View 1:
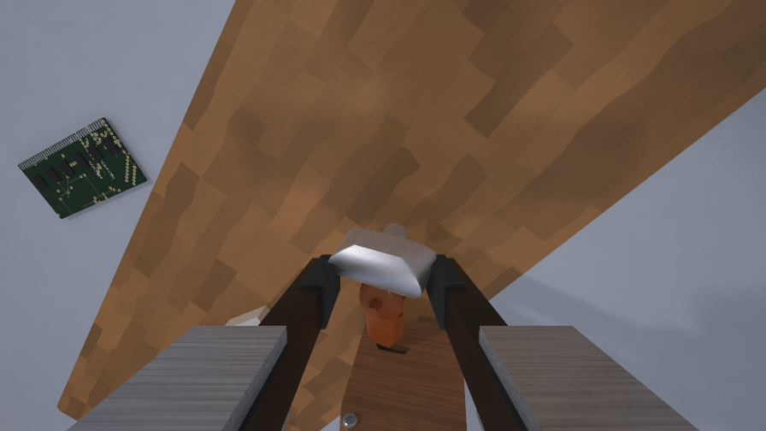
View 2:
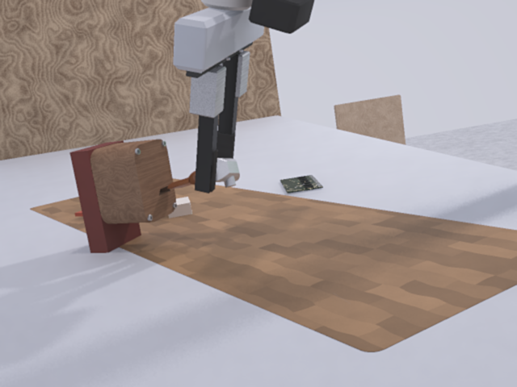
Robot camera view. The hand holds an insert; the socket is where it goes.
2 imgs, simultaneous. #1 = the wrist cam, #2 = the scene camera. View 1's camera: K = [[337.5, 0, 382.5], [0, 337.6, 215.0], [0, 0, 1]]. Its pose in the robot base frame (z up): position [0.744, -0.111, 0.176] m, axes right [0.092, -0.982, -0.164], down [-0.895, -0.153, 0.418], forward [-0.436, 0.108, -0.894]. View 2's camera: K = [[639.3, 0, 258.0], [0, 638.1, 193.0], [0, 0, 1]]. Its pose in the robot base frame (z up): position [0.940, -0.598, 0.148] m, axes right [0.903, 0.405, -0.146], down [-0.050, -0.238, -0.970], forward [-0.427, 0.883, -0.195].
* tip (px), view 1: (382, 342)
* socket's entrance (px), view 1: (392, 347)
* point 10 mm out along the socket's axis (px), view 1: (394, 333)
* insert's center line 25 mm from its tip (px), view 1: (382, 311)
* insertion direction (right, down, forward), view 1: [-0.09, 0.90, 0.44]
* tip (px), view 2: (170, 186)
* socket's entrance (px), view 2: (164, 190)
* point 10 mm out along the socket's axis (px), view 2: (173, 190)
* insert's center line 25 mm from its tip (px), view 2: (193, 179)
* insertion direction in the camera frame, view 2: [-0.90, 0.05, 0.43]
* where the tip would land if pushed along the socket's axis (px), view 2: (166, 187)
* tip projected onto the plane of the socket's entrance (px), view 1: (381, 348)
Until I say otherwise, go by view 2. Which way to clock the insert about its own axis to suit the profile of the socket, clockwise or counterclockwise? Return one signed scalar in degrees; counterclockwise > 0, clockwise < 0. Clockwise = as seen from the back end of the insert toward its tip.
+12
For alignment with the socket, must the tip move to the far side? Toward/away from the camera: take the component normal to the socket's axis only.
no
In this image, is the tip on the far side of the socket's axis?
yes
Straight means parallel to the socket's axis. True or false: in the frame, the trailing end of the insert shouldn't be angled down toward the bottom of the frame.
False
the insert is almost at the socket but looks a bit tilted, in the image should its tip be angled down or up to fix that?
its tip should be angled up.
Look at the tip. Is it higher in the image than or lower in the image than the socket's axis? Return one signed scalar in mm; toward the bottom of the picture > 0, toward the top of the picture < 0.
-3.0
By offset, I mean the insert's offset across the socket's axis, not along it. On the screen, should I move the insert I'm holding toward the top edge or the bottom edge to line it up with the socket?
bottom
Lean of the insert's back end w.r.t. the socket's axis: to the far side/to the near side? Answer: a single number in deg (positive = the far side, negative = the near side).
+1
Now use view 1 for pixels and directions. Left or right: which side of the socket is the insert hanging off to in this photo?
left
